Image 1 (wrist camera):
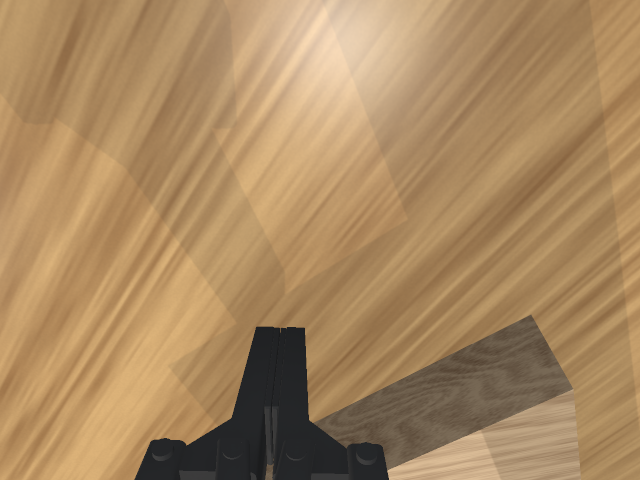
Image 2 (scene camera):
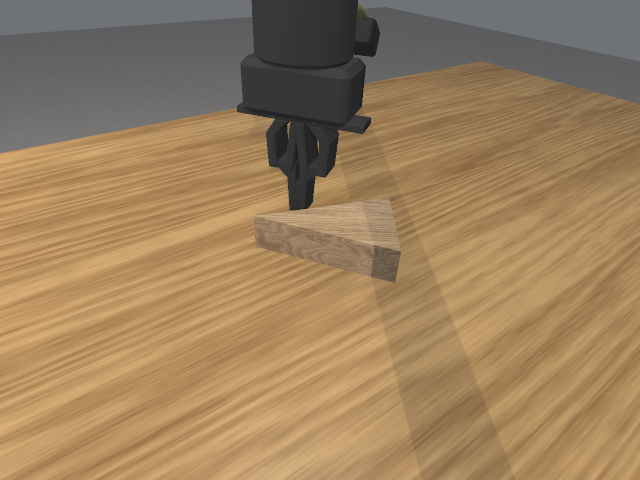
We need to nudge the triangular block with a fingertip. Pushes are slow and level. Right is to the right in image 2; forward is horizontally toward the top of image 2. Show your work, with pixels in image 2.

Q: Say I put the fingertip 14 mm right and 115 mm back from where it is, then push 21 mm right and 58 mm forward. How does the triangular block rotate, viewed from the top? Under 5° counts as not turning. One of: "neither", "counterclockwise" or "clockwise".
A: Center of mass: (346, 235)
Path: (315, 293) to (342, 244)
Looking along the push, its line passes 1 mm left of the center of mass.
That leaves almost no lever to turn it.
Answer: neither
